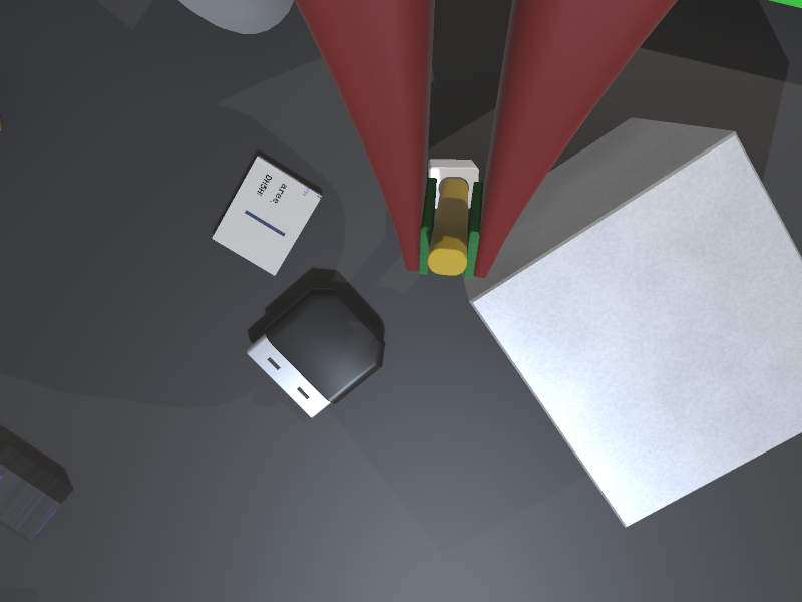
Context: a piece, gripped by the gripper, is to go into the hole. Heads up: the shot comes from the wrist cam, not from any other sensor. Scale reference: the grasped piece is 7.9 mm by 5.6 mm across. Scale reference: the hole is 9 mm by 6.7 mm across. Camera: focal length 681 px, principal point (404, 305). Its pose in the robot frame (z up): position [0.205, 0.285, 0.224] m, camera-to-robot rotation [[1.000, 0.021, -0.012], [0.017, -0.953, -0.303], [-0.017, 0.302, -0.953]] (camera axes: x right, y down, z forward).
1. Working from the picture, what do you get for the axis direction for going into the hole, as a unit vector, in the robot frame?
[0.00, 0.00, -1.00]
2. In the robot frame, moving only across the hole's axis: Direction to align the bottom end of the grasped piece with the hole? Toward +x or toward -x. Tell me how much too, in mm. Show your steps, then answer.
Move to the right ≈ -0.2 mm, along [1.00, 0.02, 0.00]
Move toward the bottom of the picture ≈ 0.2 mm, along [0.02, -1.00, 0.00]
x: -0.2 × 1.0 + 0.2 × 0.02 = -0.2 mm
=> 0.2 mm -x
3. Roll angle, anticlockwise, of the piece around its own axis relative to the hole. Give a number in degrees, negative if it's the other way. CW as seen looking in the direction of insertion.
-4
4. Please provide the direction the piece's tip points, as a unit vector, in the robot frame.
[0.07, 0.08, -0.99]
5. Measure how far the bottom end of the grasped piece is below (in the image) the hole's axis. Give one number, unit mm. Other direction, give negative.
-0.2
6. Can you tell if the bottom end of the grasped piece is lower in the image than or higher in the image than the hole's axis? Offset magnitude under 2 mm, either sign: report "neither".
neither
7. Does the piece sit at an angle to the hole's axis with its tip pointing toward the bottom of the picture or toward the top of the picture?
Up
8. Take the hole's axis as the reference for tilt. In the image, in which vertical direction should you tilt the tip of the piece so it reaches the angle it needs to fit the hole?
Down
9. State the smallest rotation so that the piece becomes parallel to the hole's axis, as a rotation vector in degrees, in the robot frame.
[-5, 4, 0]
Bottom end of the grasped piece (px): (454, 188)
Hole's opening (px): (453, 188)
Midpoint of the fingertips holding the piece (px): (448, 251)
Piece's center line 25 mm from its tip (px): (452, 209)
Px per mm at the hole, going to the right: 3.4
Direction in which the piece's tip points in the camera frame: [0.09, -0.38, 0.92]
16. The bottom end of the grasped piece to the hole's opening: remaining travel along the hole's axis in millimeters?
Unclear when looking along the axis: probably 0 to 7 mm. A side view would settle it.
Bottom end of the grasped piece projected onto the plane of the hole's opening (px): (454, 187)
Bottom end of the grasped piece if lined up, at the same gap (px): (454, 188)
